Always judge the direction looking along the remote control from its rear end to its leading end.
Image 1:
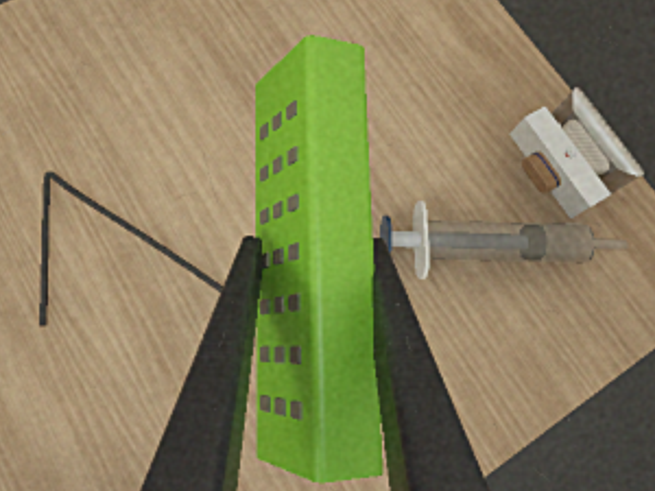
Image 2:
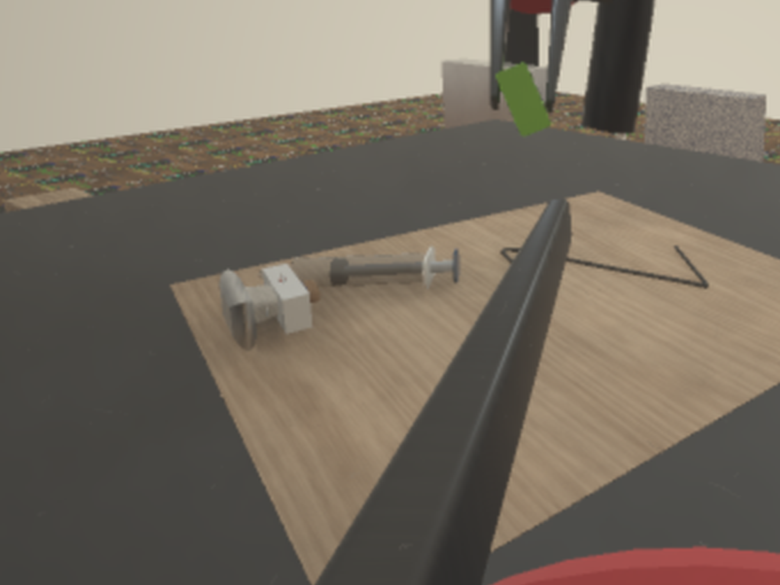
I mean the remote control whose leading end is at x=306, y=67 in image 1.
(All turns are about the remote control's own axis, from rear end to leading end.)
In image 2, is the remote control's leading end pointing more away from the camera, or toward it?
toward

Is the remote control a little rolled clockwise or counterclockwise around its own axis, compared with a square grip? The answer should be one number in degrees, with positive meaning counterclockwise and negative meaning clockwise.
-25.8
